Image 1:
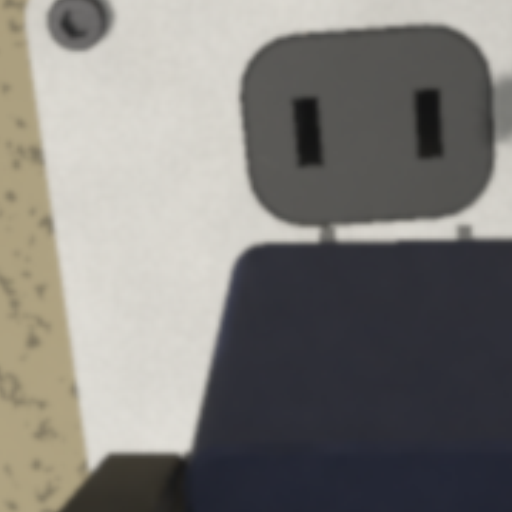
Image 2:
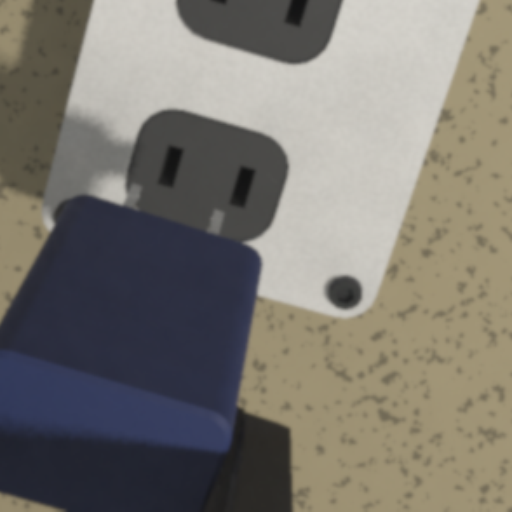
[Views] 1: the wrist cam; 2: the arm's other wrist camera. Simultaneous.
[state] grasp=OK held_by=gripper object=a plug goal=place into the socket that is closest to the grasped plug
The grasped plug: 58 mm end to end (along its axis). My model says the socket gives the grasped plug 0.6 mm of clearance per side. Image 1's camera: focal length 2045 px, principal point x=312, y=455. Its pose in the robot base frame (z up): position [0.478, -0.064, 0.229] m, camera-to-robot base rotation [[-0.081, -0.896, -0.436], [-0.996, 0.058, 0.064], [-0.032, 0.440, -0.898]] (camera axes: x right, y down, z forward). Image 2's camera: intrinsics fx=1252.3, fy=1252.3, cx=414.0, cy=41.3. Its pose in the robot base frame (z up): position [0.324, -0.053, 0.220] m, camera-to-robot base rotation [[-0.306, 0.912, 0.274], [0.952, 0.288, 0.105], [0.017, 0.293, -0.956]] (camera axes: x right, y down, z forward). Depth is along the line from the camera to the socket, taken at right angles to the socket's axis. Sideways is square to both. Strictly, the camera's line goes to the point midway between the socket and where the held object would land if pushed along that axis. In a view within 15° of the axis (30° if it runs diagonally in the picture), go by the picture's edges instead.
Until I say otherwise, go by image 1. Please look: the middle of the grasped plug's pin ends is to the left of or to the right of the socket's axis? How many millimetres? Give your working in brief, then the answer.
Tip at x=396, y=256, socket at x=368, y=128
Gap along the axis ≈ 26.5 mm
Pushed straight in, it lands at x=395, y=168
Its miss has a component of 27.5 px right
Scale that way ≈ 9.49 px/mm
Offset = 27.5 / 9.49 = 2.9 mm
So: right, 2.9 mm
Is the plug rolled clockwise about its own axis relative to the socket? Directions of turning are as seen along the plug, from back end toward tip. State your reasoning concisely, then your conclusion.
Across its tip, its midline runs from x=321, y=257 to x=472, y=254
Matched to the socket, that would run from x=321, y=260 to x=472, y=251
So it's rolled about 3° clockwise
So: yes
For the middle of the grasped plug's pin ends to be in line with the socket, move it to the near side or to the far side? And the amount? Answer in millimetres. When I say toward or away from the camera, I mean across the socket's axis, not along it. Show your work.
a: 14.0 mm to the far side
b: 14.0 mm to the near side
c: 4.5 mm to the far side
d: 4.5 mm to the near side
Image 1: tip at x=396, y=256, socket at x=368, y=128
Image 2: tip at x=172, y=215, socket at x=206, y=176
Let g be the gap along the axis, d the offset away from image 1's camera, and s the offset to the right in image 1
s ≈ 2.9 mm
In image 1 it looks 11.9 mm out along the axis: 0.29 g + 0.96 d - 0.02 s = 11.9
In image 2 it looks 7.0 mm out along the axis: 0.42 g - 0.91 d - 0.02 s = 7.0
Solving: g = 26.5 mm, d = 4.5 mm
So: d
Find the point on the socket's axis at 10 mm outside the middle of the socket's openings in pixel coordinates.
x=367, y=157
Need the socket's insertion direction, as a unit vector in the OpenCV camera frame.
[0.03, -0.44, 0.90]
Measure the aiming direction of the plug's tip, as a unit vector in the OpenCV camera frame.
[0.05, -0.44, 0.90]
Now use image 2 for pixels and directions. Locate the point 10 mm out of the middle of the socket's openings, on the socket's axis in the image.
x=197, y=201
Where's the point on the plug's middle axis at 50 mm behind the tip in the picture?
x=104, y=406
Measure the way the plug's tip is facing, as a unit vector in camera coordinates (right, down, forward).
[-0.03, -0.30, 0.95]
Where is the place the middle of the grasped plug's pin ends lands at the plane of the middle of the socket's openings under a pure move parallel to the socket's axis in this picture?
x=199, y=148
